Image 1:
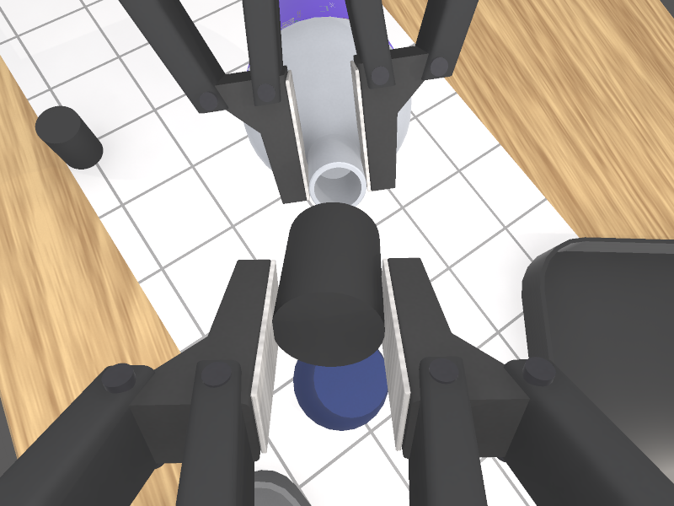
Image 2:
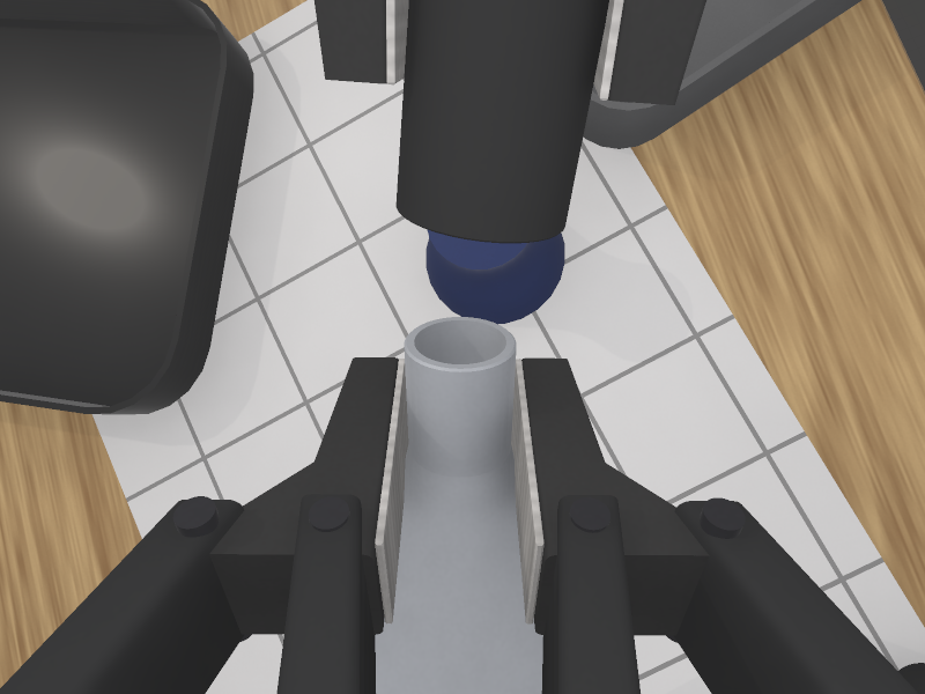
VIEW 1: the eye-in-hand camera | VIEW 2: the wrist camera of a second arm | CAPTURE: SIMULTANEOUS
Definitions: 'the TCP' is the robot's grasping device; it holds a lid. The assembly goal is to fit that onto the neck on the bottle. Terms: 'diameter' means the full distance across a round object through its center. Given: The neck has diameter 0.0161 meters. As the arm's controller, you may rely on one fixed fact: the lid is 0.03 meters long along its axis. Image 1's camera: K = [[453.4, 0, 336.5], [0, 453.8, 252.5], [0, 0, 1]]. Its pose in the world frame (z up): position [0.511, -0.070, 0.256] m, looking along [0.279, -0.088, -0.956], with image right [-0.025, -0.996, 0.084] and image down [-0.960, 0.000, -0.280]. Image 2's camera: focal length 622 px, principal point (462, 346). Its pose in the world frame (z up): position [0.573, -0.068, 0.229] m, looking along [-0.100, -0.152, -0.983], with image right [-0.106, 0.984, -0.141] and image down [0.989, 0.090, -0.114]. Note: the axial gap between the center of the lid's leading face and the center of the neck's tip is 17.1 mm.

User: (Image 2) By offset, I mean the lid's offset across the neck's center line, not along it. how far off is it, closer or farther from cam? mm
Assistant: farther, 4 mm

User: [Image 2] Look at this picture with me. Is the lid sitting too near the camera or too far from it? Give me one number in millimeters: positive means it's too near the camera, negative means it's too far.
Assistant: -4 mm

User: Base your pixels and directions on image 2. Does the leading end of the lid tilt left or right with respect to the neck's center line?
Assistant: Left

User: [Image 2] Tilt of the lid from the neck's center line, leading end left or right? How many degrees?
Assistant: Left, 6°

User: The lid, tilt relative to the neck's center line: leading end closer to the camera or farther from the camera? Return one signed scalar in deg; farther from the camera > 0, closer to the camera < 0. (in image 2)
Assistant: -1

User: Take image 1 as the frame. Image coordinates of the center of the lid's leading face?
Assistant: (334, 239)

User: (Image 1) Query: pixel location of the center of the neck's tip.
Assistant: (337, 188)

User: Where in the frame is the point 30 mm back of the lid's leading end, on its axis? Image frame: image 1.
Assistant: (328, 330)

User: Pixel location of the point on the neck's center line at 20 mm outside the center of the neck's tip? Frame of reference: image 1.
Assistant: (343, 231)

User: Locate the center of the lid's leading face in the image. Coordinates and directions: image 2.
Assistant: (480, 214)

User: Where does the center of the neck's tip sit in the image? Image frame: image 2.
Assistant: (460, 340)

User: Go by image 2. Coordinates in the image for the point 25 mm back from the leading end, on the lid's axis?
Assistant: (507, 5)

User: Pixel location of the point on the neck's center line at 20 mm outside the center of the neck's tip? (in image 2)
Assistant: (460, 202)

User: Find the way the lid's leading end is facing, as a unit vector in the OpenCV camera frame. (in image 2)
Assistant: [-0.11, 0.87, 0.47]

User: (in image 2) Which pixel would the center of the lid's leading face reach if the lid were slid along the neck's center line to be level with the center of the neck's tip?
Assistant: (478, 327)

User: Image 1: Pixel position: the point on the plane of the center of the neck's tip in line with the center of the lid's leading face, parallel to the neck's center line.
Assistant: (330, 203)

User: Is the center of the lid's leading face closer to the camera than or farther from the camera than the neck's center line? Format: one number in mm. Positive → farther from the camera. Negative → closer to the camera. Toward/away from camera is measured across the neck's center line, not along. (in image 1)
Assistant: 4

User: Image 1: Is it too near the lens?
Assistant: No
